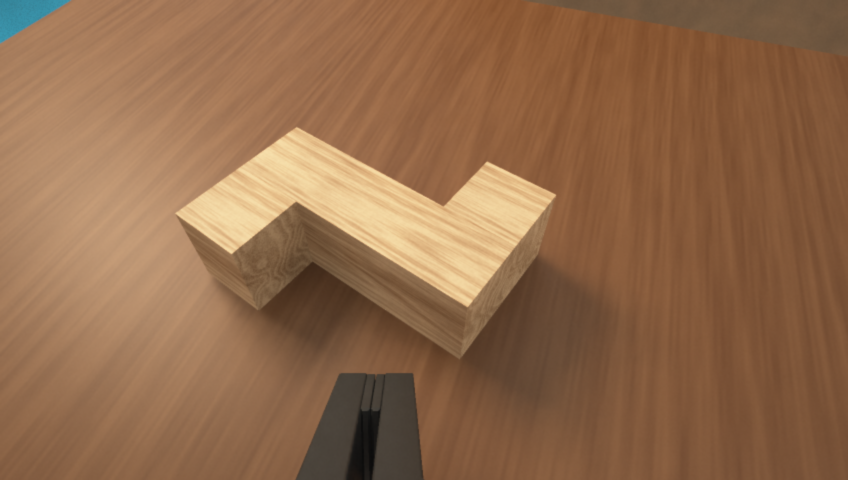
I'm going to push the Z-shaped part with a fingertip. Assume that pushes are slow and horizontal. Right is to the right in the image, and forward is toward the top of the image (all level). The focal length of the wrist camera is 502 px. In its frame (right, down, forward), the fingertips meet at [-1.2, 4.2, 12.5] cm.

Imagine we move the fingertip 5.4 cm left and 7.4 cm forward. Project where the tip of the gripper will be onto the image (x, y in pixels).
[231, 193]

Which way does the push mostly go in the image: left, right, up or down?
up

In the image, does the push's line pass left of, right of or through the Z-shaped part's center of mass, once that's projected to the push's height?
Left of it

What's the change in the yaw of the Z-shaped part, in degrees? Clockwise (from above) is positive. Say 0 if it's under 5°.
32
